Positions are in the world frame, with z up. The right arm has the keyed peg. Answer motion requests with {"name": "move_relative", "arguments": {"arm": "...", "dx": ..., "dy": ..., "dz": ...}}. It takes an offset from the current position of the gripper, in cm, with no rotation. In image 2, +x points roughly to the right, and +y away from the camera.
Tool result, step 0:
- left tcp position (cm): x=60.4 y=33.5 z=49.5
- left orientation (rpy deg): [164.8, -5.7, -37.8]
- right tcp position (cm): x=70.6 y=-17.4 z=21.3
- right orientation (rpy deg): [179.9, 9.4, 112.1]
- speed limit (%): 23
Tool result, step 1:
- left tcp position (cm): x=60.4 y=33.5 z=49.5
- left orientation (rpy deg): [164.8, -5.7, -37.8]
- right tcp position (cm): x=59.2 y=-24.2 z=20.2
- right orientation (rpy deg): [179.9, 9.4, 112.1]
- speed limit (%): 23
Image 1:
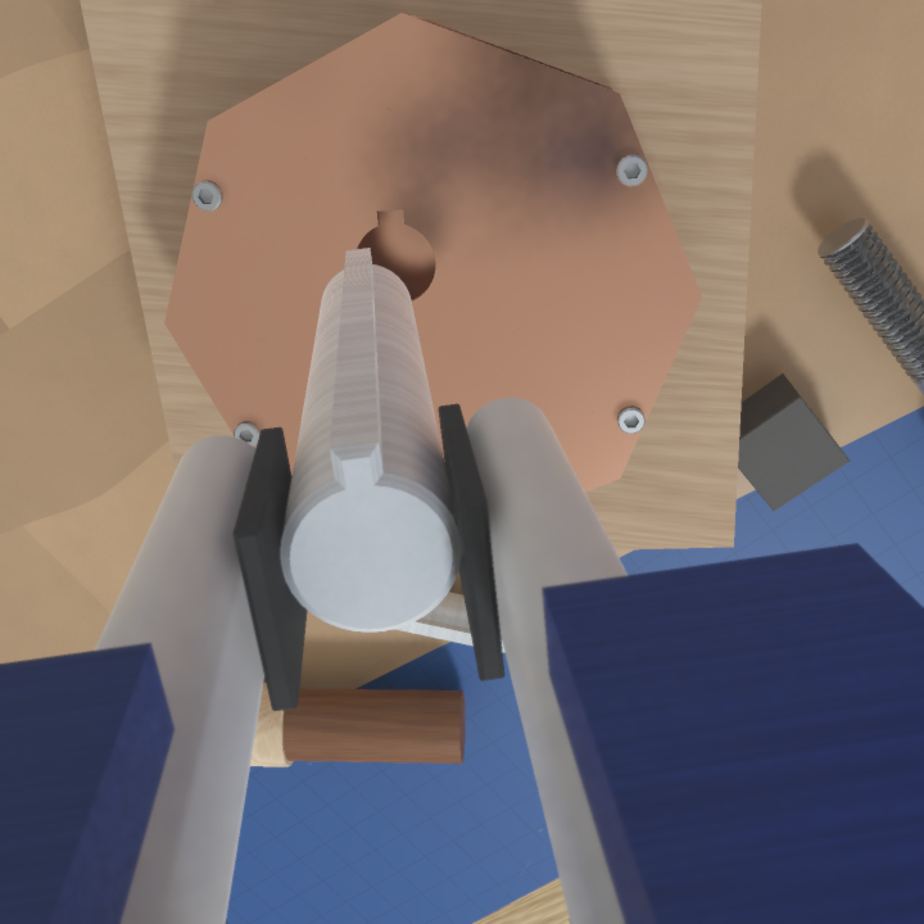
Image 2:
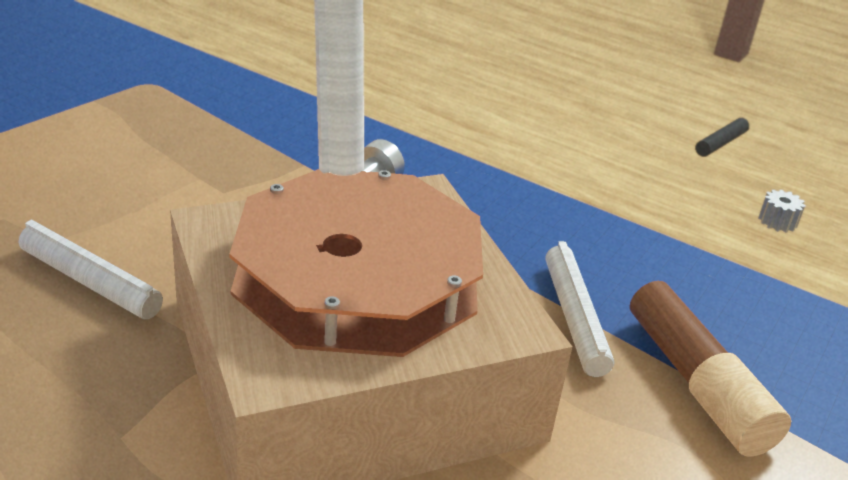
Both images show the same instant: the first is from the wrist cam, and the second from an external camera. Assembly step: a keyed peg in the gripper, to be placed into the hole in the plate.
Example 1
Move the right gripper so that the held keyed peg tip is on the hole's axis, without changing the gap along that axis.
{"name": "move_relative", "arguments": {"arm": "right", "dx": 0.1, "dy": 0.0, "dz": 0.0}}
